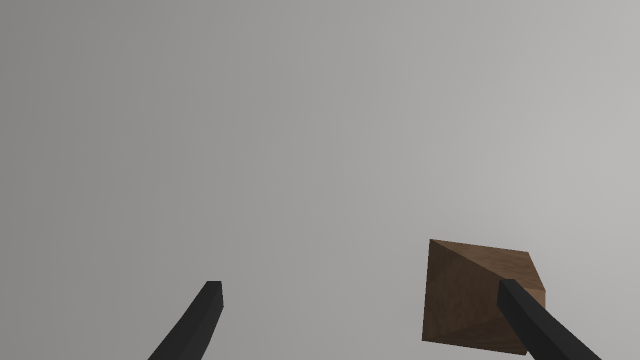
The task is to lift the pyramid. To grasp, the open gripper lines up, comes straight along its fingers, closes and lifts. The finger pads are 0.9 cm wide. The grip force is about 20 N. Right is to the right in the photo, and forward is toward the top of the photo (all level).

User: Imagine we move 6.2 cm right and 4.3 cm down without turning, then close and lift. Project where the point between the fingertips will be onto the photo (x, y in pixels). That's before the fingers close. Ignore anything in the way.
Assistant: (503, 289)

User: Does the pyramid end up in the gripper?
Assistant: Yes
